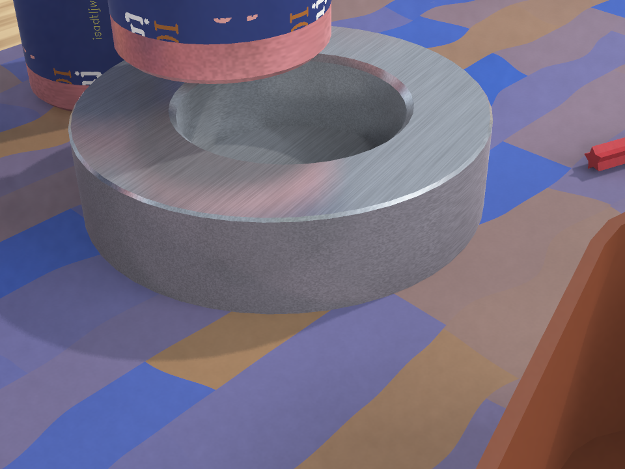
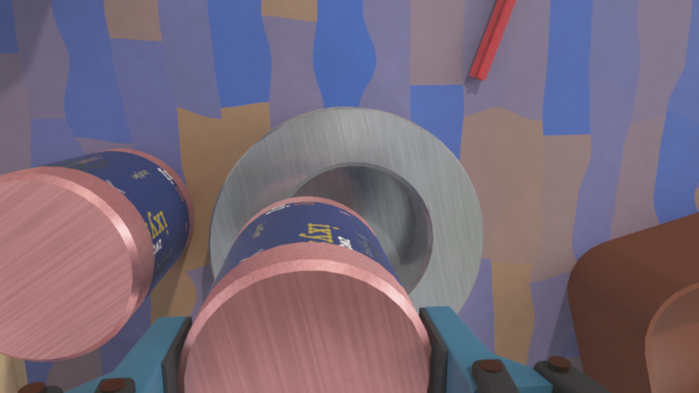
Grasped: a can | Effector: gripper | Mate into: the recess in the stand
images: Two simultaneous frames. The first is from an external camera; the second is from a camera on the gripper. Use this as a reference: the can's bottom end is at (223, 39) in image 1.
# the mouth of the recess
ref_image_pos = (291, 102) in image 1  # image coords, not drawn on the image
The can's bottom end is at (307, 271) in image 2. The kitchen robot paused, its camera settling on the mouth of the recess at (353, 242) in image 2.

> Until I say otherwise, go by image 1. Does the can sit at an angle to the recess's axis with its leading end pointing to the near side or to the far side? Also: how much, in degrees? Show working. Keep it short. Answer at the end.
If it were straight, the can would be seen about 67° from end-on
It's seen about 67° from end-on
Its rear end leans 67 - 67 = 0°
So: 0 degrees
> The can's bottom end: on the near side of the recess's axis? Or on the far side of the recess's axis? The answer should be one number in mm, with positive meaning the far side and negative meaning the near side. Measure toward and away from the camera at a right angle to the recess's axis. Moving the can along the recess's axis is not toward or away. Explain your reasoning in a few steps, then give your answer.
Image 1: leading end at (223, 39), recess at (291, 102)
Image 2: leading end at (307, 271), recess at (353, 242)
Let g be the gap along the axis, d the offset away from image 1's camera, and s the offset to the right in image 1
s ≈ -19.0 mm
In image 1 it looks 18.7 mm out along the axis: 0.89 g + 0.45 d + 0.02 s = 18.7
In image 2 it looks 4.6 mm out along the axis: 0.3 g - 0.83 d - 0.47 s = 4.6
Solving: g = 15.9 mm, d = 11.0 mm
So: 11.0
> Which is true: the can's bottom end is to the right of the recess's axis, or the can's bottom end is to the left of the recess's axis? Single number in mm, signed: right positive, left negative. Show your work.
Leading end at (223, 39), recess at (291, 102)
Gap along the axis ≈ 15.7 mm
Pushed straight in, it lands at (227, 88)
Its miss has a component of 63.4 px left
Scale that way ≈ 3.34 px/mm
Offset = 63.4 / 3.34 = 19.0 mm
So: -19.0
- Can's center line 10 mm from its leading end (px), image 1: (221, 7)
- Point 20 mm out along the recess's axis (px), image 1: (289, 38)
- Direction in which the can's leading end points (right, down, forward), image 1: [0.01, 0.82, 0.57]
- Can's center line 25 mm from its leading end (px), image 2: (307, 295)
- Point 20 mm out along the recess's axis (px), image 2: (358, 256)
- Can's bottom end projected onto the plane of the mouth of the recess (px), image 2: (307, 258)
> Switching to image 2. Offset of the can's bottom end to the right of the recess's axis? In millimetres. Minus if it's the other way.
-21.7
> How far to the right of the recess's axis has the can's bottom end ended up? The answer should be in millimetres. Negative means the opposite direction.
-21.7
